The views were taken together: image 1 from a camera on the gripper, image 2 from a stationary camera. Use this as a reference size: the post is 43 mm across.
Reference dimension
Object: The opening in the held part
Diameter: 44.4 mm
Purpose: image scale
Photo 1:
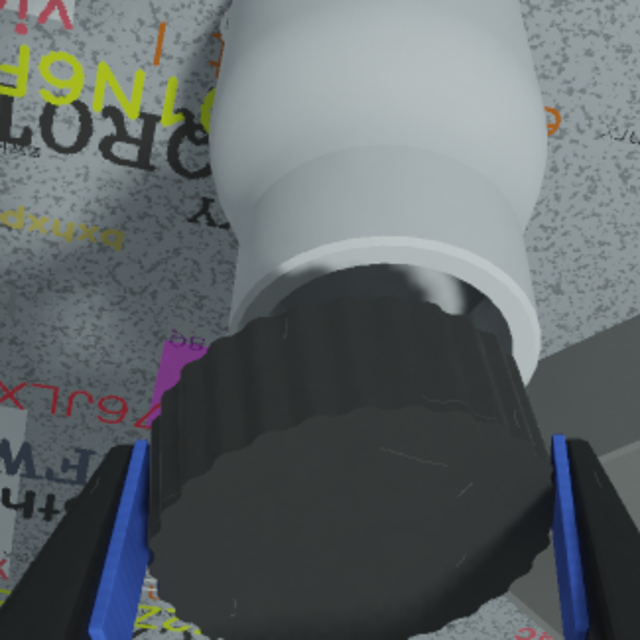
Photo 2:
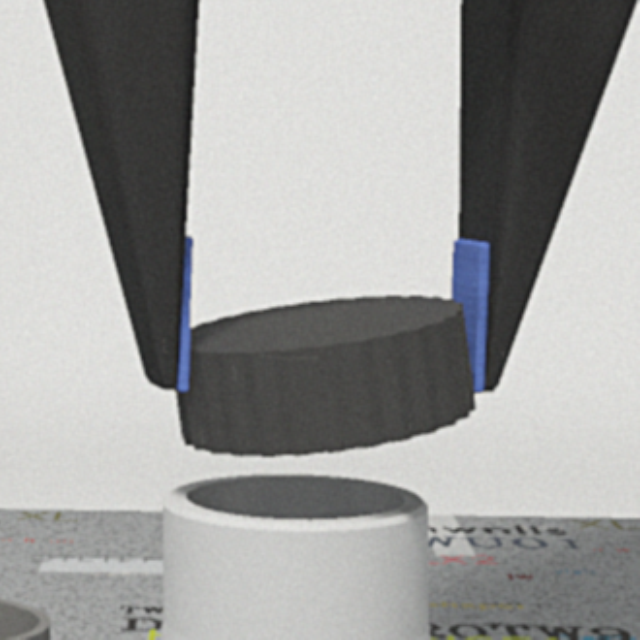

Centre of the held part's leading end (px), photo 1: (342, 431)
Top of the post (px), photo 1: (384, 357)
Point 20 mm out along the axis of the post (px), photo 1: (388, 481)
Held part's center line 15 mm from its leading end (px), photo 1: (358, 533)
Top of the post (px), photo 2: (294, 497)
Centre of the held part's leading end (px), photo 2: (327, 420)
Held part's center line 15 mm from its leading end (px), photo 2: (315, 330)
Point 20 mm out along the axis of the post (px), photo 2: (293, 375)
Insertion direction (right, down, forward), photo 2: [0.01, 1.00, 0.04]
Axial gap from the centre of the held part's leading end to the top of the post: 12.4 mm
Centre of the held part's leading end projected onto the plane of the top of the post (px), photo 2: (327, 496)
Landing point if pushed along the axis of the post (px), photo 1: (343, 358)
